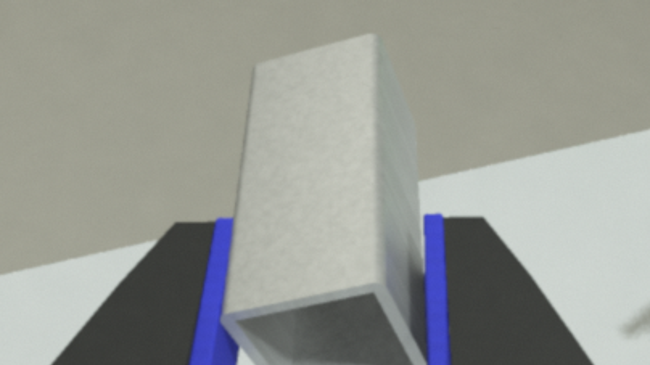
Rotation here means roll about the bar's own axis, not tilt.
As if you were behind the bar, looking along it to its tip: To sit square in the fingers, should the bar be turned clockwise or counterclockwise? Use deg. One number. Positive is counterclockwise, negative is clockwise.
-16
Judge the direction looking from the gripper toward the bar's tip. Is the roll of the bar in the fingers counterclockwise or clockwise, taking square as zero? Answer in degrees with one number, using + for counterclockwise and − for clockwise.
16
